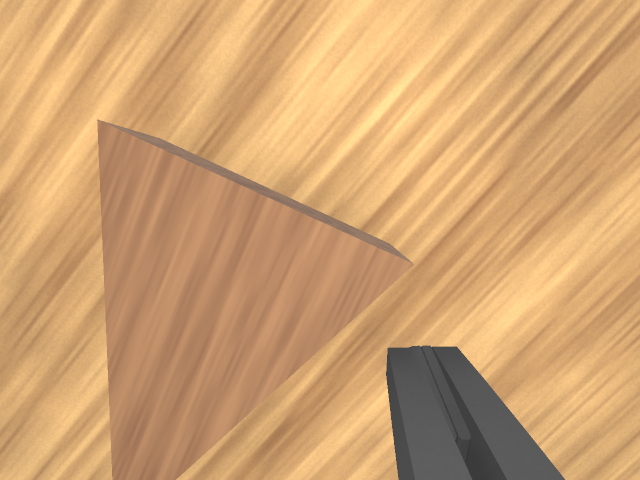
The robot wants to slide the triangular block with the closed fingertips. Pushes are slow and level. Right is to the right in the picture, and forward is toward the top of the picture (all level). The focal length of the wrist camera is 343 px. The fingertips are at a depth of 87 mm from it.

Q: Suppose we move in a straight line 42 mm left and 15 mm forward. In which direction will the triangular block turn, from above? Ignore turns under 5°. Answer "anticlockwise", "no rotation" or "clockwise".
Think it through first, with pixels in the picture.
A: The push goes from (419, 356) to (254, 301).
In the picture, it goes mostly left.
The center of mass is at (223, 300). Projected to the push's height, it's at (211, 314).
The push's line passes above the center of mass.
Pushing left, above the center of mass, turns it counterclockwise.
Answer: anticlockwise
